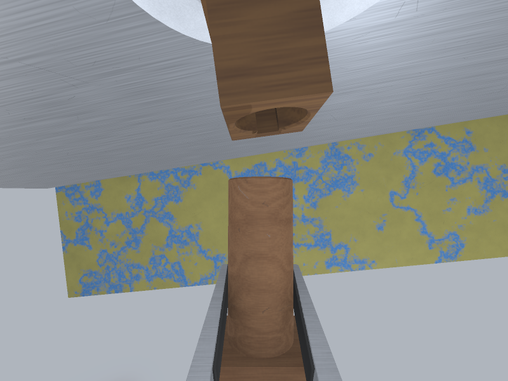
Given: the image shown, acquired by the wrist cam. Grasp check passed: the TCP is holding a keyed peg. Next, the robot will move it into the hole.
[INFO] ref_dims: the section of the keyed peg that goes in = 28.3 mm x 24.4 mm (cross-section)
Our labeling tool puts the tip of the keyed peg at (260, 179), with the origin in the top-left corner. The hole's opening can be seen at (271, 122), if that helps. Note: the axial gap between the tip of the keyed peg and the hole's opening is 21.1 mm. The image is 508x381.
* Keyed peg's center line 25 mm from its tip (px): (260, 245)
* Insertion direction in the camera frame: [-0.14, -0.99, 0.02]
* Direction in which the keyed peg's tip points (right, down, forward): [0.00, -1.00, 0.03]
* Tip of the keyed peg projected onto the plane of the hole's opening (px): (252, 124)
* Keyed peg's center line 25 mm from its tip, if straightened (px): (269, 244)
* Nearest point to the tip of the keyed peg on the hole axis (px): (279, 176)

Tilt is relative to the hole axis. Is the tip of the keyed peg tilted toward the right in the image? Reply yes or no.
yes

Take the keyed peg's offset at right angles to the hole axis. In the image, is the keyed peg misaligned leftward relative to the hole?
Yes

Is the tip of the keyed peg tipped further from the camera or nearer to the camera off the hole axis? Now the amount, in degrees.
1° further
